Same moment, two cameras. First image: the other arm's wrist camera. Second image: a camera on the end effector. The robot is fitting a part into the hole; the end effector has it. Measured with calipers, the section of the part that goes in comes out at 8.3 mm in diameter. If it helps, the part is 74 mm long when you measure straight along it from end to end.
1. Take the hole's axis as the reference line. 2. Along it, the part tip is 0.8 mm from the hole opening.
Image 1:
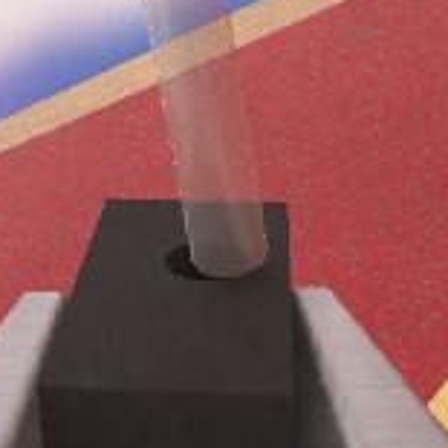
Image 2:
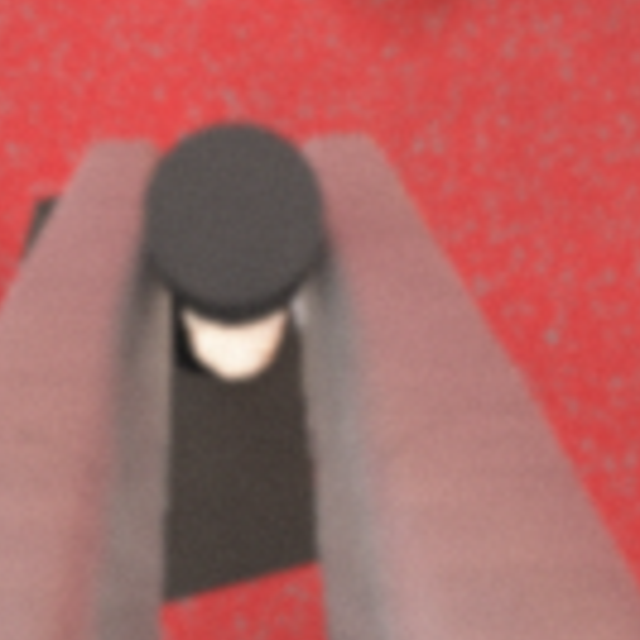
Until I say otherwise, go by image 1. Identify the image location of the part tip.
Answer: (231, 261)
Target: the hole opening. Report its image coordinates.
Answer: (205, 260)
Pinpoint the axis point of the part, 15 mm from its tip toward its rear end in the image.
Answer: (208, 133)
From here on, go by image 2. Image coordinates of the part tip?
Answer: (236, 334)
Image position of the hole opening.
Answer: (203, 327)
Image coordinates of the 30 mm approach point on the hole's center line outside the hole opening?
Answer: (257, 289)
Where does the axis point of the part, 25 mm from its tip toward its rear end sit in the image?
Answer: (235, 307)
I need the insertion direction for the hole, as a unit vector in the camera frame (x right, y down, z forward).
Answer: [-0.21, 0.33, 0.92]
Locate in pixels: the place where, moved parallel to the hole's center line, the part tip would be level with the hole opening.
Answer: (235, 335)
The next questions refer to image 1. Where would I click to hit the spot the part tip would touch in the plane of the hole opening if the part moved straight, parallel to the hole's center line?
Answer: (231, 267)
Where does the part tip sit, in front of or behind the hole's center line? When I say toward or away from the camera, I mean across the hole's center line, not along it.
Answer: In front
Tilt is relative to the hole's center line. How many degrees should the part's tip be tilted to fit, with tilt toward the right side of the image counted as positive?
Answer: -9°
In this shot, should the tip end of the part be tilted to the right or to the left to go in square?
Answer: It should be tilted to the left.
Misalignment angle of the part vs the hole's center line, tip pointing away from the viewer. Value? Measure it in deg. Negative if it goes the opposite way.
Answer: -2
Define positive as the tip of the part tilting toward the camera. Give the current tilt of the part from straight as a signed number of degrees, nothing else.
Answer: 2
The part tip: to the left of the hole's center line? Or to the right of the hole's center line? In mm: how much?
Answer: 2.8 mm right
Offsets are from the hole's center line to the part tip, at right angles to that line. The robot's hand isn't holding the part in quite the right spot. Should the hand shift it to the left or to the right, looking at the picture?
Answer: It should shift it to the left.
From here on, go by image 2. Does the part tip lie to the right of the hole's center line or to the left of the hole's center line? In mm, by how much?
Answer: 3.1 mm right
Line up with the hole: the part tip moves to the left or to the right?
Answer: Left
